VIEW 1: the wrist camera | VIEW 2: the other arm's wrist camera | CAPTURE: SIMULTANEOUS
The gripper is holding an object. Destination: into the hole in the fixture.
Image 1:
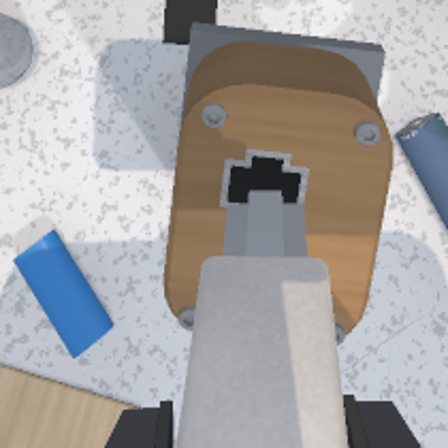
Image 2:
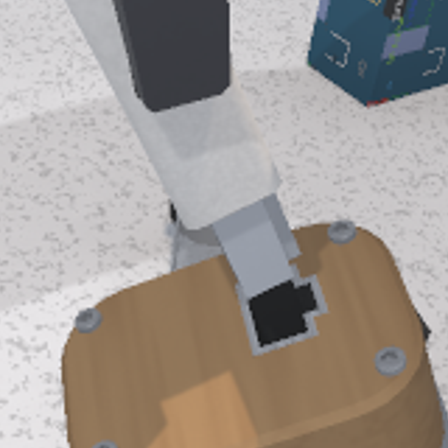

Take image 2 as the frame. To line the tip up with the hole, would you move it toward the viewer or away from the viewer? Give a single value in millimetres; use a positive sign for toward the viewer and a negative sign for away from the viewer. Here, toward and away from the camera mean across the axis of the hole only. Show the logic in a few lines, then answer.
Image 2: tip at [257, 262], hole at [275, 308]
Image 1: tip at [266, 221], hole at [263, 187]
Let g be the gap along the axis, d the offset away from image 2's camera, and s the offset to the right in image 2
s ≈ 0.1 mm
In image 2 it looks 6.4 mm out along the axis: 0.7 g + 0.71 d = 6.4
In image 1 it looks 0.1 mm across the axis (right is positive): -1.0 d + 0.09 s = 0.1
Solving: g = 9.2 mm, d = -0.1 mm
Answer: -0.1

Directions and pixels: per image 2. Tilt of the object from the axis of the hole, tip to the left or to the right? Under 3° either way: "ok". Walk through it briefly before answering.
Tip at [257, 262]
20 mm back along its center line: [203, 146]
If it were straight, that would be at [209, 148]
The difference has a component of 4.7 px to the left
At about 8.44 px/mm, that's 4.7 / 8.44 = 0.6 mm
Its rear end leans asin(0.6 / 20) = 2° that way, so its tip points to the right
Answer: ok

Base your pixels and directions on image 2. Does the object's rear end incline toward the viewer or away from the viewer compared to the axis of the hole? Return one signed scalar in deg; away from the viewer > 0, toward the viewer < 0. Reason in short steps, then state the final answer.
Tip at [257, 262]
20 mm back along its center line: [203, 146]
If it were straight, that would be at [209, 148]
The difference has a component of 3.7 px away from the viewer
At about 4.99 px/mm, that's 3.7 / 4.99 = 0.7 mm
Its rear end leans asin(0.7 / 20) = 2° that way, so its tip points toward the viewer
Answer: 2

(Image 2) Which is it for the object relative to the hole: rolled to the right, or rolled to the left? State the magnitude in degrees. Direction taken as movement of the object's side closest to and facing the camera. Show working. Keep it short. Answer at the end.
Across its tip, its midline runs from [227, 277] to [287, 248]
Matched to the hole, that would run from [225, 274] to [288, 251]
So it's rolled about 8° to the right
Answer: 8° right
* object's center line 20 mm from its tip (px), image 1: [264, 324]
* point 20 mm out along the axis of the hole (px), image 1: [267, 270]
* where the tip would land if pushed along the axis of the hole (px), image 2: [276, 309]
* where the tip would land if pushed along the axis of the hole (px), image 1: [264, 187]
